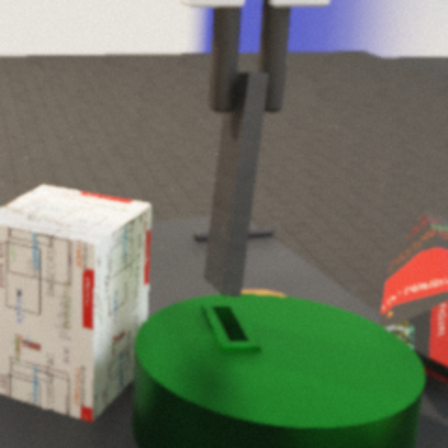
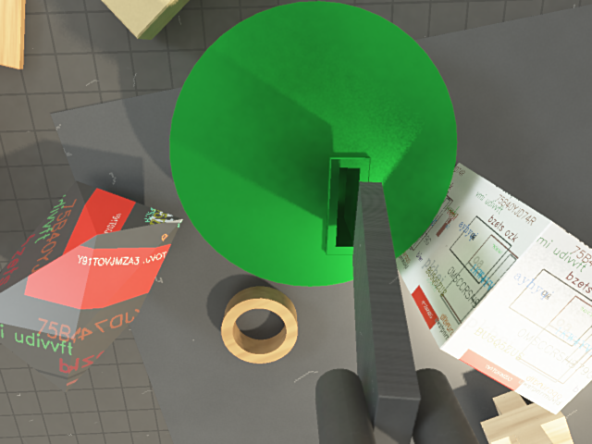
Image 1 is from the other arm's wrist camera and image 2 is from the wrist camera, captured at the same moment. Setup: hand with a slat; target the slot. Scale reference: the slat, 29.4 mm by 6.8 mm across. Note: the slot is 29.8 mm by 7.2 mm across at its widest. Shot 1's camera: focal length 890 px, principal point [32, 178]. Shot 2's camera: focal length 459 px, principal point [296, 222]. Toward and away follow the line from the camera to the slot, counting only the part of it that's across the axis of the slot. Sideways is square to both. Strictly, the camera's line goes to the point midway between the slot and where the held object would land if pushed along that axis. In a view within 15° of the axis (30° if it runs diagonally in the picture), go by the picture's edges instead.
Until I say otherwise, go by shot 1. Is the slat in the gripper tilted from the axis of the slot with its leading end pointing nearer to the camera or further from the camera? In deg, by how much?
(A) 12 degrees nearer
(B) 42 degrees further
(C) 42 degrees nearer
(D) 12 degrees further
A
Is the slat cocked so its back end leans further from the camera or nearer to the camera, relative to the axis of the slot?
Further
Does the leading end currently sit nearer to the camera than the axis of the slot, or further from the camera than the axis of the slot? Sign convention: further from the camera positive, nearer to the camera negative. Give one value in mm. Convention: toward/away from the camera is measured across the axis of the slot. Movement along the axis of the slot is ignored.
-1.4
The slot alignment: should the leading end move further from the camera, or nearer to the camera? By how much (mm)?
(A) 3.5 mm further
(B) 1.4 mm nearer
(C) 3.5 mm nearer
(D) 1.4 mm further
D
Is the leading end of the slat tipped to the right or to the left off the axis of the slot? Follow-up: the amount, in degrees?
Left, 3 degrees
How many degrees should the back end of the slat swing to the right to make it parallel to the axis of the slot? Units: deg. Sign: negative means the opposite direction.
-3
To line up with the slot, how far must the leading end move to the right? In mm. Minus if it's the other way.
+3.9
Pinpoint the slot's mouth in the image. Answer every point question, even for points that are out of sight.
[229, 323]
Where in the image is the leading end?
[221, 287]
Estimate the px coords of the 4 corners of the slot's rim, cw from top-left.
[211, 306], [229, 306], [249, 341], [229, 341]
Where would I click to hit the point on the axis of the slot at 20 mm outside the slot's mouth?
[233, 273]
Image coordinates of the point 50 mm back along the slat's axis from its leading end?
[237, 153]
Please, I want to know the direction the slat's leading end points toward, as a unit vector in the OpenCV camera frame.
[-0.10, 0.99, 0.10]
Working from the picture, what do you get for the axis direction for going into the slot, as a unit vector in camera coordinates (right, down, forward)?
[0.00, 0.96, 0.29]
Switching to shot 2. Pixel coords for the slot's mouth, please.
[347, 208]
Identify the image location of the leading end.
[366, 222]
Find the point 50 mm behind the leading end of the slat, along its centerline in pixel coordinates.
[377, 333]
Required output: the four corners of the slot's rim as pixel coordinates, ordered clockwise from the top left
[339, 167], [360, 167], [355, 246], [335, 246]
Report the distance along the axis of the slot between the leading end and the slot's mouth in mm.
14.8 mm
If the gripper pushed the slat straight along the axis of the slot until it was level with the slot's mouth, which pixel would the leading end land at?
[359, 207]
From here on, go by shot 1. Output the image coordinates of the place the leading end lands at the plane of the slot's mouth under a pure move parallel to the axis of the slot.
[219, 323]
